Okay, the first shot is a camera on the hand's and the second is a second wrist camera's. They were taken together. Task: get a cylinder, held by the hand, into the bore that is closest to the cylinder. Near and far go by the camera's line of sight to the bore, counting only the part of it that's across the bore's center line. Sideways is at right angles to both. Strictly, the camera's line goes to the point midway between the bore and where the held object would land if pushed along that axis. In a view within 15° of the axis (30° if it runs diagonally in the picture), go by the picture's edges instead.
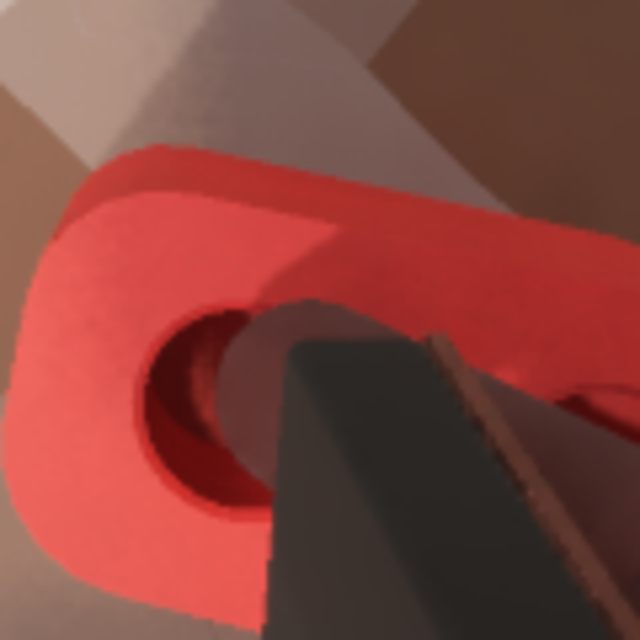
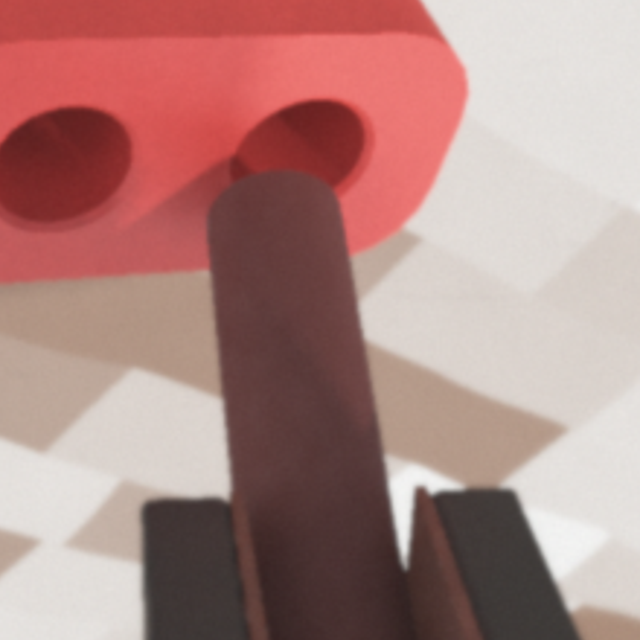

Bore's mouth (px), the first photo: (244, 411)
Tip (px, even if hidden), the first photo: (305, 393)
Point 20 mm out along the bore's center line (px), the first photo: (253, 480)
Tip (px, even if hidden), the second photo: (272, 209)
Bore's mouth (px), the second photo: (300, 161)
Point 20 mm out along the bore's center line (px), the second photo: (386, 329)
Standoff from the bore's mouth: 3.2 mm
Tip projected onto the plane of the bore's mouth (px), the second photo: (260, 184)
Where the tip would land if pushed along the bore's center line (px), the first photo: (302, 384)
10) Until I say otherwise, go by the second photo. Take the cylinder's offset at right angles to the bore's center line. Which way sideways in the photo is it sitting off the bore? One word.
left
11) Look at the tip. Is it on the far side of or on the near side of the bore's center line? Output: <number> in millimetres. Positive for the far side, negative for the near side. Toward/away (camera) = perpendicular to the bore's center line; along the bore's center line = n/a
0.3
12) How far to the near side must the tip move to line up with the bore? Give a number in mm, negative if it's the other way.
0.3
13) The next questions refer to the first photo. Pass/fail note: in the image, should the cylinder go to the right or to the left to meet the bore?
To the left
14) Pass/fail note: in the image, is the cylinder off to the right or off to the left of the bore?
Off to the right
